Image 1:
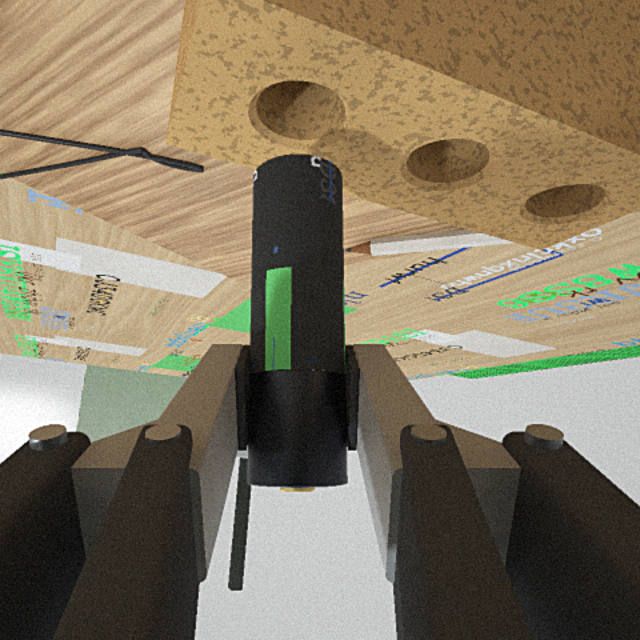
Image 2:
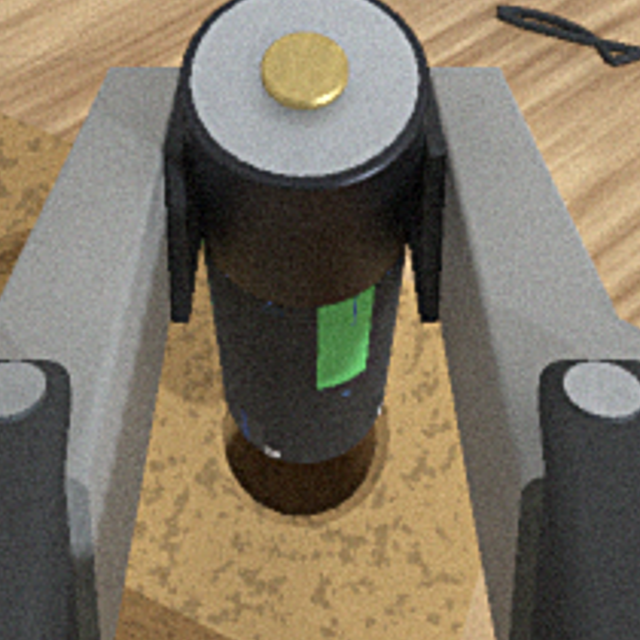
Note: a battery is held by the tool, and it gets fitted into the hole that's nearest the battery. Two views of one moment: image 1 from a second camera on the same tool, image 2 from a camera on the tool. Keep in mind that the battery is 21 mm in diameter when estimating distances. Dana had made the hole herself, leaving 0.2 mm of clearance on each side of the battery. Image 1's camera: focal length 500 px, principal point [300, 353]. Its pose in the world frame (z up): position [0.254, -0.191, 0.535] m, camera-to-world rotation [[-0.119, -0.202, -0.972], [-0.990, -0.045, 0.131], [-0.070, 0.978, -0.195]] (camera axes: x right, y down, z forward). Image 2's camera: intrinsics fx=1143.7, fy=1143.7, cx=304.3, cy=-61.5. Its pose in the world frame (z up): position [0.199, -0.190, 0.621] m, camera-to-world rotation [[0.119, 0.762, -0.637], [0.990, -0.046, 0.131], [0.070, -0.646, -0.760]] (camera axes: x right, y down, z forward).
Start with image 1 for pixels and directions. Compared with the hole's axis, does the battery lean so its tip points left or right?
left

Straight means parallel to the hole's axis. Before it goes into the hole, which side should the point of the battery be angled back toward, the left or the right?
It should be angled back toward the right.

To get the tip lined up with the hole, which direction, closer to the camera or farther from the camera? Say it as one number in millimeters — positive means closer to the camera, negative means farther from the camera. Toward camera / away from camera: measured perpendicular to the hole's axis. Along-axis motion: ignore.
+1.8

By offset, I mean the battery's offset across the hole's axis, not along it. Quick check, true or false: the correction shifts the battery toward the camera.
True
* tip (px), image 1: [297, 178]
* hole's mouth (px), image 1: [300, 118]
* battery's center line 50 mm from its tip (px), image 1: [297, 389]
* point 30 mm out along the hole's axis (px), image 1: [290, 236]
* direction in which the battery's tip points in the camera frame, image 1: [0.00, -0.98, 0.19]
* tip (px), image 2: [304, 378]
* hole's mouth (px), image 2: [300, 428]
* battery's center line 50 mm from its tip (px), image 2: [304, 191]
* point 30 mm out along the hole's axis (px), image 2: [317, 347]
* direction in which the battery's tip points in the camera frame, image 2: [0.00, 0.65, 0.76]
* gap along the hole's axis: 14.6 mm
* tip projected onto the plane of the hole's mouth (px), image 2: [297, 415]
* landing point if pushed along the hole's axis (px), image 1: [302, 123]

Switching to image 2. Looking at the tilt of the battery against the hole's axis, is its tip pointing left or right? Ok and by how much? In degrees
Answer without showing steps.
right, 4.0°

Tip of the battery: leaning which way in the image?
Right
